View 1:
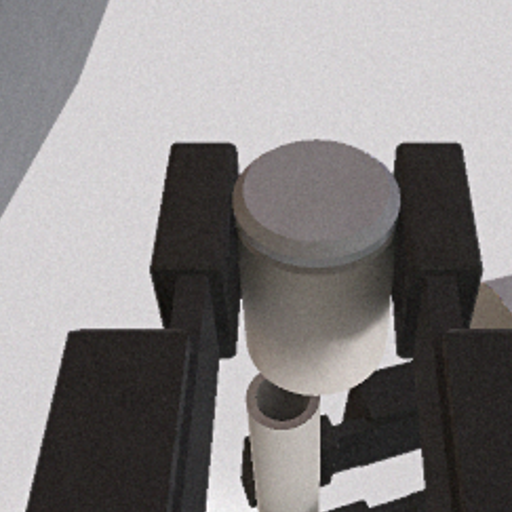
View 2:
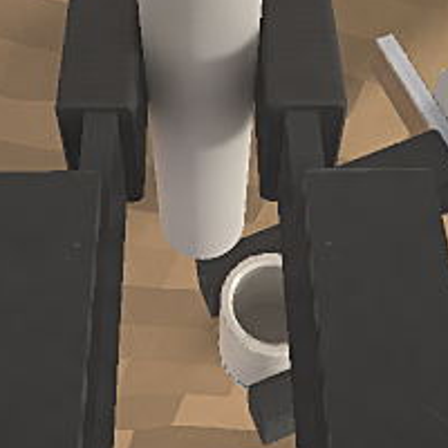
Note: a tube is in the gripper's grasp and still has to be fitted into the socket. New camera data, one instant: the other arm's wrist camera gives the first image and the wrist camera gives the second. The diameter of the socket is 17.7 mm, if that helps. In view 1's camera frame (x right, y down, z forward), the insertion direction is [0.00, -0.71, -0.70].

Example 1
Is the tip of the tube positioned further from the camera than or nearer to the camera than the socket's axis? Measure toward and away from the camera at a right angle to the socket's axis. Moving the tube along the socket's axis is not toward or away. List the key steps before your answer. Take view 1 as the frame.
View 1: leading end at [282, 396], socket at [316, 335]
View 2: leading end at [202, 219], socket at [272, 302]
Let g be the gap along the axis, d the offset away from view 1's camera, and s the offset to the right in view 1
s ≈ -6.4 mm
In view 1 it looks 12.5 mm out along the axis: 0.59 g - 0.81 d - 0.03 s = 12.5
In view 2 it looks -15.3 mm across the axis (right is positive): -0.85 d + 0.52 s = -15.3
Solving: g = 40.2 mm, d = 14.1 mm
Final answer: further
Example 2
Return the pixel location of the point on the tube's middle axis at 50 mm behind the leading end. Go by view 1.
[288, 505]
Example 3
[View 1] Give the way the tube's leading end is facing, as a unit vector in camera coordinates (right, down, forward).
[0.00, -0.71, -0.70]
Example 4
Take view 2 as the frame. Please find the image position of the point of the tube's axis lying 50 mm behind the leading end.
[200, 69]
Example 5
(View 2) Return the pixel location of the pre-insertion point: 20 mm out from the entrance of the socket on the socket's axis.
[278, 267]
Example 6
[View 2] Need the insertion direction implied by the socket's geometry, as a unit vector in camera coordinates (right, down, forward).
[0.02, 0.59, 0.81]
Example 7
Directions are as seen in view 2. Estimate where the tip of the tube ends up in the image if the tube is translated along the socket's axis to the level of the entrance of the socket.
[202, 295]
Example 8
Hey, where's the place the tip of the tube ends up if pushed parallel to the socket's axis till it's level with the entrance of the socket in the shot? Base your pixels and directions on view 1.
[276, 271]
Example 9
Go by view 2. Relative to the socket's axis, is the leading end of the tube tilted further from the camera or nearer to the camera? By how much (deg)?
0 degrees
